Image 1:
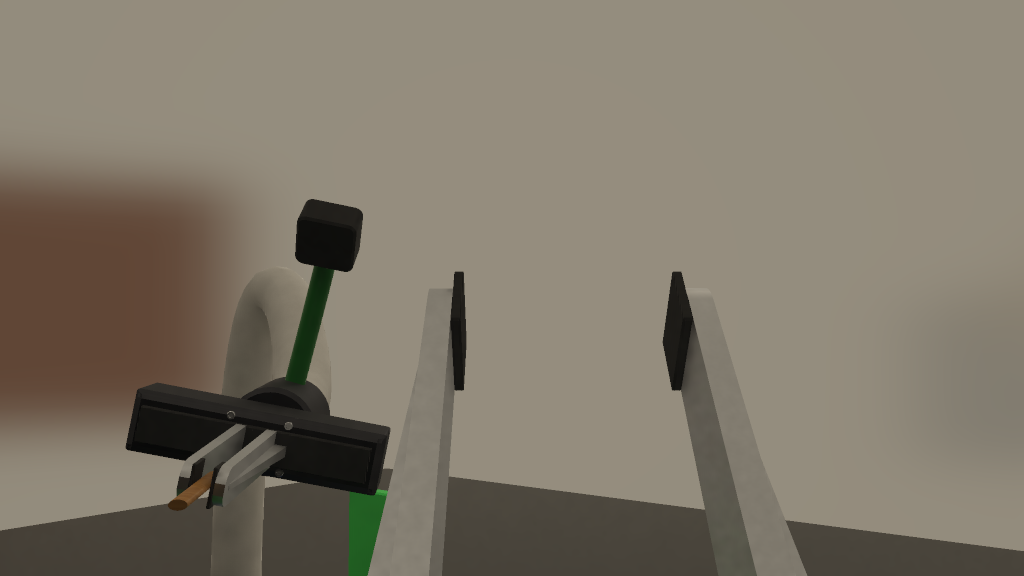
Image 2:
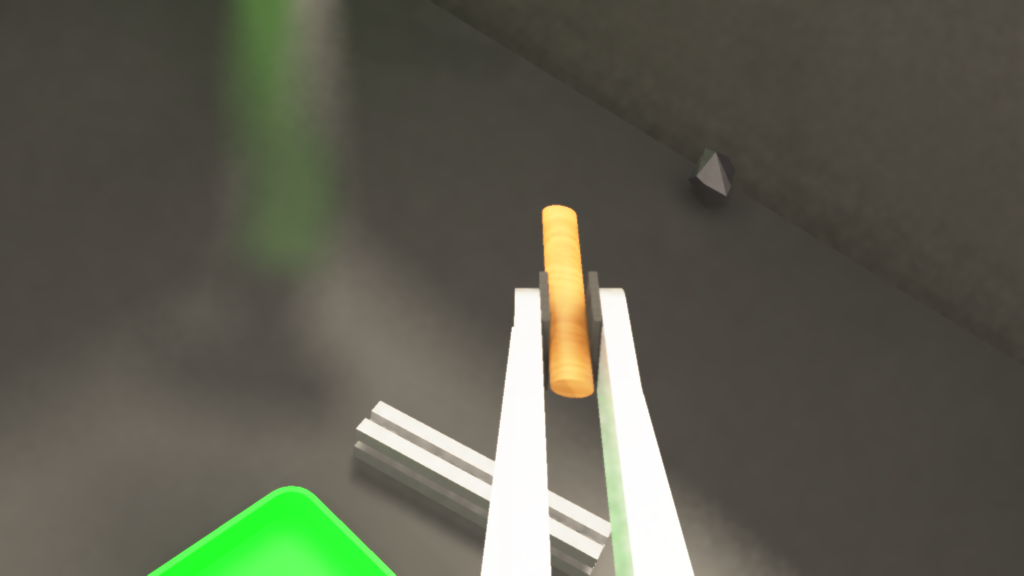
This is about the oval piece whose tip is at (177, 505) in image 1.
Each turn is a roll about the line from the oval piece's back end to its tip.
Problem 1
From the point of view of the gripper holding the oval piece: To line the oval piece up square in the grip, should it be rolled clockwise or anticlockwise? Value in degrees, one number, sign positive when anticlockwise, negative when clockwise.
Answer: +11.2
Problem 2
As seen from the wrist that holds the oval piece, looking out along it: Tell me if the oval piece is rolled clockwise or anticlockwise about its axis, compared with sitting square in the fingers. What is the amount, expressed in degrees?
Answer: clockwise, 11.2°
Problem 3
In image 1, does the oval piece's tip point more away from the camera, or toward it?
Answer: toward
